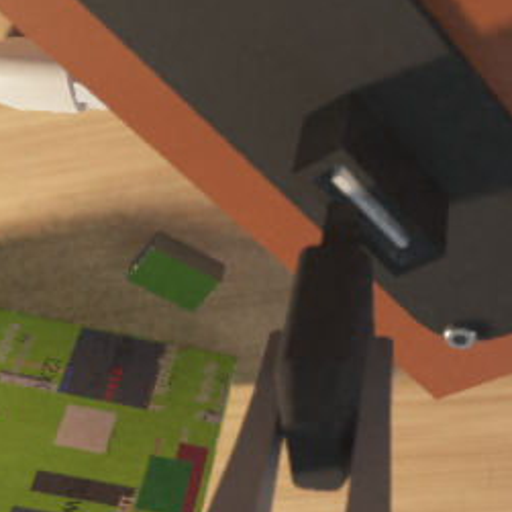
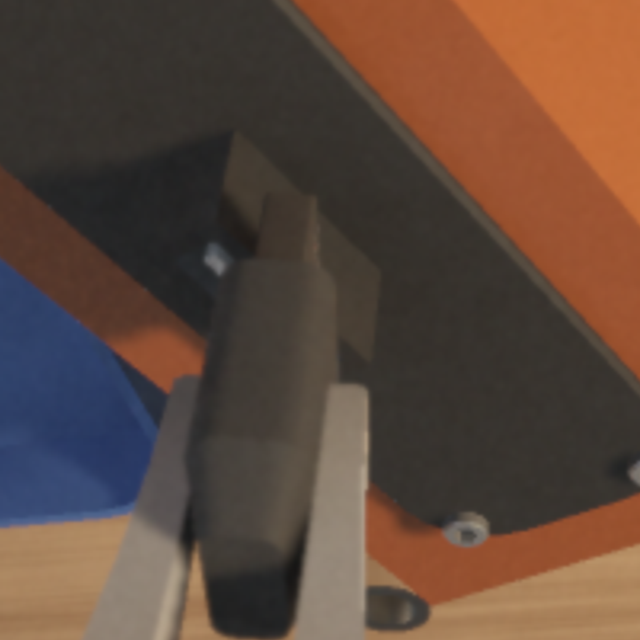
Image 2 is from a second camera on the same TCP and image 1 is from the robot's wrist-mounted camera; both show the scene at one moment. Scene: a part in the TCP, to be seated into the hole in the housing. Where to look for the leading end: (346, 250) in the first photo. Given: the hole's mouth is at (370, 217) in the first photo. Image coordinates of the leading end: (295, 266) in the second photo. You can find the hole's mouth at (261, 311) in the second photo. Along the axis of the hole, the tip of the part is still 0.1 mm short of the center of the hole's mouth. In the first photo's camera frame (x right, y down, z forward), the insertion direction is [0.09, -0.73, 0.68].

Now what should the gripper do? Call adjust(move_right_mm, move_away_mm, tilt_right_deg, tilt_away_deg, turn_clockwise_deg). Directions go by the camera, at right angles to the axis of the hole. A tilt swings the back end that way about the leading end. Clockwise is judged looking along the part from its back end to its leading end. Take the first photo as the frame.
adjust(2.6, -7.2, 0, 0, -36)

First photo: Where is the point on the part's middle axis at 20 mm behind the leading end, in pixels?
(328, 364)

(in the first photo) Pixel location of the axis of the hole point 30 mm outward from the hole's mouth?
(345, 400)

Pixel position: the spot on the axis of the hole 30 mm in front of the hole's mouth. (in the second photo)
(213, 589)

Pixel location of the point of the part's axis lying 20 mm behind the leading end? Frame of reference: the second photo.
(267, 444)

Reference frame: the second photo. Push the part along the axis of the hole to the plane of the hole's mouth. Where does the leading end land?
(295, 265)

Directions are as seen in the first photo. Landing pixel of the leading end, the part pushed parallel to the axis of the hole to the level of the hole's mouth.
(346, 250)
